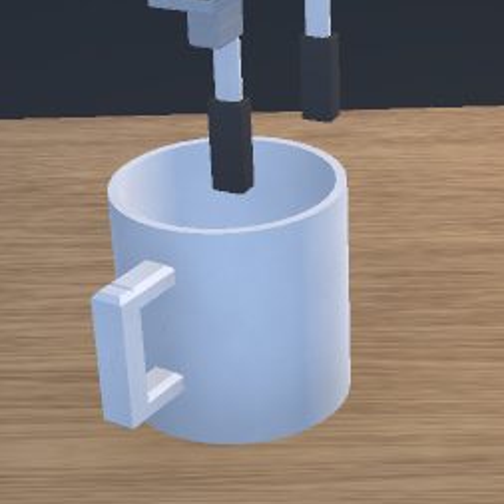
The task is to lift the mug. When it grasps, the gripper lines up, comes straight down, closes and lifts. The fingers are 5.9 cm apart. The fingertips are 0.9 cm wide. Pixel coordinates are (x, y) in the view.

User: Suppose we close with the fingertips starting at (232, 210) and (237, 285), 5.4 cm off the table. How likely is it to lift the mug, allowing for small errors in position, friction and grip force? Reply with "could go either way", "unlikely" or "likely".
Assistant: unlikely
